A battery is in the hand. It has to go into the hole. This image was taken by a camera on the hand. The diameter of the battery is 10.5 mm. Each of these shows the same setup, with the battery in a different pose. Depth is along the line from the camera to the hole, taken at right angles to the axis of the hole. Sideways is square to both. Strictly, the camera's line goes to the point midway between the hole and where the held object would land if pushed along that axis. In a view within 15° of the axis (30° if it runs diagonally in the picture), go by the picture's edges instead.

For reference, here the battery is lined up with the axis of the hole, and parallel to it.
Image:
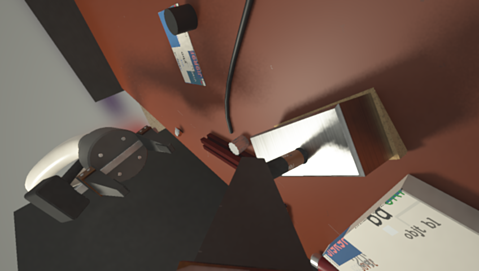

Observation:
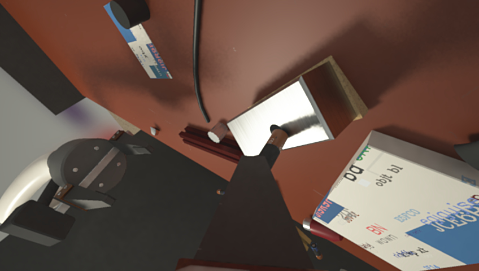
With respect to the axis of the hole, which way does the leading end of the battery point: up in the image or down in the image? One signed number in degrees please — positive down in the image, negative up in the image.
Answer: -17

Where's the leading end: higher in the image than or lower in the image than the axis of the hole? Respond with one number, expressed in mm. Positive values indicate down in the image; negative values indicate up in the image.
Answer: +3.4

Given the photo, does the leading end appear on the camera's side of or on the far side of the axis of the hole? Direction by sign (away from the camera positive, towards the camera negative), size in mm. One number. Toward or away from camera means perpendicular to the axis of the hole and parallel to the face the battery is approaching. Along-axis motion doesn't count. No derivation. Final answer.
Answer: -3.4

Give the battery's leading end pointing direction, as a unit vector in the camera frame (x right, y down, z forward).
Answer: [0.51, -0.67, 0.55]

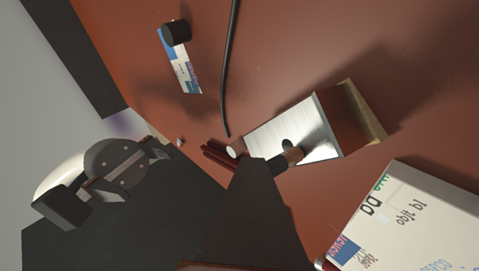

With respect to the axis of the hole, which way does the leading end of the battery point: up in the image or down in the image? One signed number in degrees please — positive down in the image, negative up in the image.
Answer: -3

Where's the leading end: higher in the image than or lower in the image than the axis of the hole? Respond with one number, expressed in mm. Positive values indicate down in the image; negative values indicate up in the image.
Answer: +6.5

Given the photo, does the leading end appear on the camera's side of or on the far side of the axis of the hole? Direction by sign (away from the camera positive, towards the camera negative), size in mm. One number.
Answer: -7.1

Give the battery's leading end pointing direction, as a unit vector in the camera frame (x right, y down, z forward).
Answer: [0.82, -0.35, 0.44]

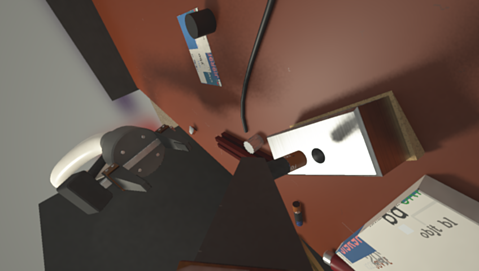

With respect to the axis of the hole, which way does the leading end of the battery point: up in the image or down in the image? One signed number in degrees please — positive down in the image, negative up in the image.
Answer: +1

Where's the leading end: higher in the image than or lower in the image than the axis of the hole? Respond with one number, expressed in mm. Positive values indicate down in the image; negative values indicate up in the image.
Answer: -3.1

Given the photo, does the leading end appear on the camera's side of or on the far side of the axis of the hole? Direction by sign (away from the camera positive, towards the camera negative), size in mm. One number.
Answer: -4.2

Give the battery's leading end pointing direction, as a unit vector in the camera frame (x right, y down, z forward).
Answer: [0.88, -0.29, 0.38]

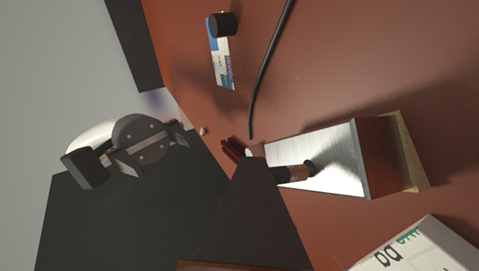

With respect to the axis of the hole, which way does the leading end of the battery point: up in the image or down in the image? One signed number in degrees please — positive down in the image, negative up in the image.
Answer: +3

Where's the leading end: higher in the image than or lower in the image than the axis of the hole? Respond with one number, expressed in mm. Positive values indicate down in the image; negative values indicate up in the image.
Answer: +1.7

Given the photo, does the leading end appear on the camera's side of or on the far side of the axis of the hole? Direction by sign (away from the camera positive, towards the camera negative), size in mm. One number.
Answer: +1.5

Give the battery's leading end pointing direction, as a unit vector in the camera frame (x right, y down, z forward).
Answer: [0.93, -0.03, 0.37]
